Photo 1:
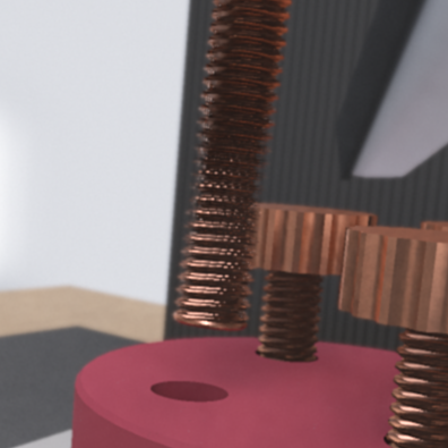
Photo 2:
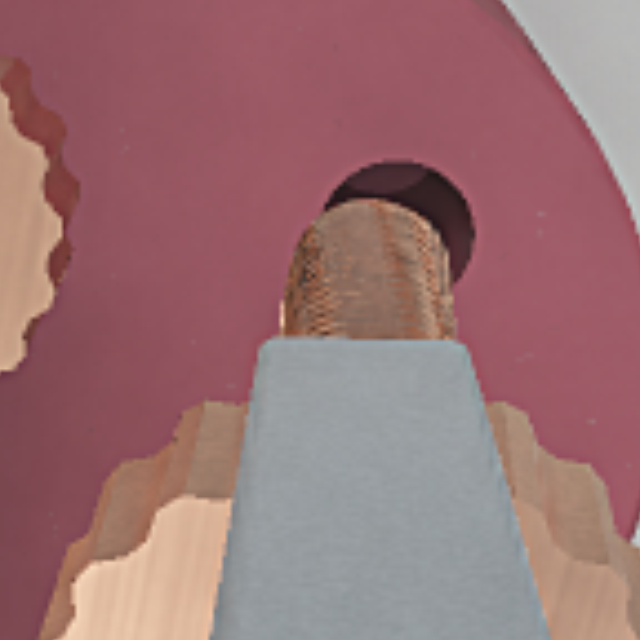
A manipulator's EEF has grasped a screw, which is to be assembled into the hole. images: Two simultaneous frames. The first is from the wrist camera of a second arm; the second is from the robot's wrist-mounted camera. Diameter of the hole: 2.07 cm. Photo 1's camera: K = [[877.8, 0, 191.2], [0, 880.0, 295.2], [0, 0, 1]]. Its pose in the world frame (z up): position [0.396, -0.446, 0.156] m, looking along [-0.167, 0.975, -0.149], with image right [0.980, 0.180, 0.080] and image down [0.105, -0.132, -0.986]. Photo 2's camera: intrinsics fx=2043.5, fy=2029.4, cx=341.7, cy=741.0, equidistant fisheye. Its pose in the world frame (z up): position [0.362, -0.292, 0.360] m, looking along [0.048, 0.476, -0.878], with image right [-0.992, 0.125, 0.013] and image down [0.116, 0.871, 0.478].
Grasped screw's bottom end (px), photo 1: (209, 323)
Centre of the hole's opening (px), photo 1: (189, 390)
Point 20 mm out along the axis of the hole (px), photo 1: (195, 316)
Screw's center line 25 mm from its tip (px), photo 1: (222, 227)
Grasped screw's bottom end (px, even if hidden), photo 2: (369, 272)
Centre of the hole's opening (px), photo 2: (396, 235)
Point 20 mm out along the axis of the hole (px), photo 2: (402, 275)
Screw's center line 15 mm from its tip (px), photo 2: (368, 310)
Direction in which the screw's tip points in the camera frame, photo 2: [0.02, -0.51, 0.86]
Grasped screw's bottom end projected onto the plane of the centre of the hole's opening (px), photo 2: (365, 235)
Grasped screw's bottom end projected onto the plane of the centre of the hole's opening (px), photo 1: (204, 393)

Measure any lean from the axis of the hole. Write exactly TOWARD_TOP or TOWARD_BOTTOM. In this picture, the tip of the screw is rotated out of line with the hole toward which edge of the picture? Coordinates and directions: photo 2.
TOWARD_TOP

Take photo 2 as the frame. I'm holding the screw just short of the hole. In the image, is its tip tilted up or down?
Up

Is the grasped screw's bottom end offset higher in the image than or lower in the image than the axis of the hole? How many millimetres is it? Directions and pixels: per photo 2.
0.1 mm higher

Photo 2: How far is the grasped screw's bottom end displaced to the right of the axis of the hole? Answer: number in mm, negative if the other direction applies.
-4.0

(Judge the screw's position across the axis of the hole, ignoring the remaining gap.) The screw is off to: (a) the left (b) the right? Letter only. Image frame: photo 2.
a
